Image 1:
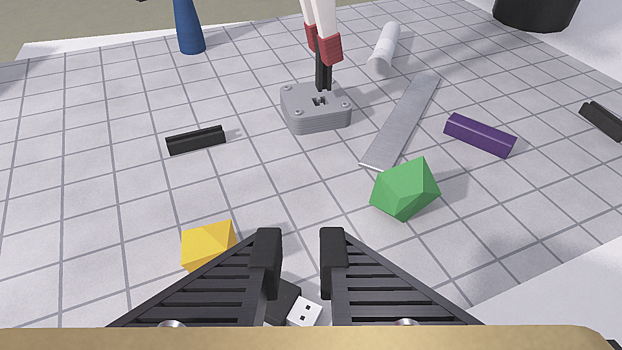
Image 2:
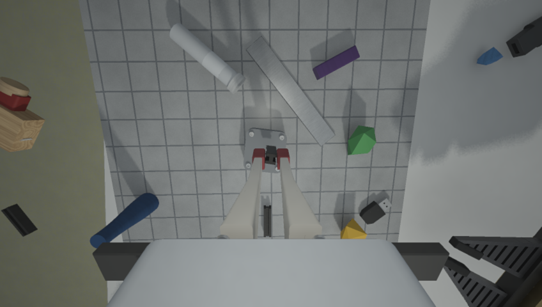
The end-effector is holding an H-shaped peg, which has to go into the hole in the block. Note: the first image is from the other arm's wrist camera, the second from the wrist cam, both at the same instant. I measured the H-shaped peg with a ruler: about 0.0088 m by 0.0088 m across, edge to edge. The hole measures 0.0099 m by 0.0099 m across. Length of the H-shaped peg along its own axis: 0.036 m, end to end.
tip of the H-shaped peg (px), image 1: (323, 88)
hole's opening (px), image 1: (320, 101)
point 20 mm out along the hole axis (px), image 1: (321, 74)
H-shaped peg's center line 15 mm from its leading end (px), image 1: (323, 67)
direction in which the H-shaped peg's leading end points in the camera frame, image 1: [0.00, 0.72, 0.69]
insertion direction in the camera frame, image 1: [-0.01, 0.71, 0.71]
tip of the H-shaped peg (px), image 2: (270, 150)
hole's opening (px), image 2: (270, 150)
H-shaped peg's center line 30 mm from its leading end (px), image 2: (271, 157)
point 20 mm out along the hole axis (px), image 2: (271, 154)
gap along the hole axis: 9.7 mm
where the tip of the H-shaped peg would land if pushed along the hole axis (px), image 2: (270, 148)
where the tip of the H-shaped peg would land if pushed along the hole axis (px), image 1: (322, 100)
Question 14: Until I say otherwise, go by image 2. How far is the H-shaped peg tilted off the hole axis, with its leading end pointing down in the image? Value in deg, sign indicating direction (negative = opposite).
0.0
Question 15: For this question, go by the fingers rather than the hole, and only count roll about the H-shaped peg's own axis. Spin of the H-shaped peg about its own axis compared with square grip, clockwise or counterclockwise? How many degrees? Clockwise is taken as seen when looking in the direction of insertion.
Unclear from this view: probably between 14.0 deg clockwise and 14.0 deg counterclockwise. A closer look or another angle would help.
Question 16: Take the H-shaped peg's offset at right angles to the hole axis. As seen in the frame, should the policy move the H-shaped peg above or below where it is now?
Below
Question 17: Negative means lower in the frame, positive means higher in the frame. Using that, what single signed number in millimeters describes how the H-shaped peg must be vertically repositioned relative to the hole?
-1.8 mm
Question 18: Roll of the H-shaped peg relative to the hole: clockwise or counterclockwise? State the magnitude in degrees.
Hard to tell from this view: probably between 23.0 deg clockwise and 4.0 deg counterclockwise. I'd look again from closer, or from another side.
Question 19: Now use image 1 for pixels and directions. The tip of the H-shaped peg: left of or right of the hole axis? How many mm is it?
right, 1.7 mm
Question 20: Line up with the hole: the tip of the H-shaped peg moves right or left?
left
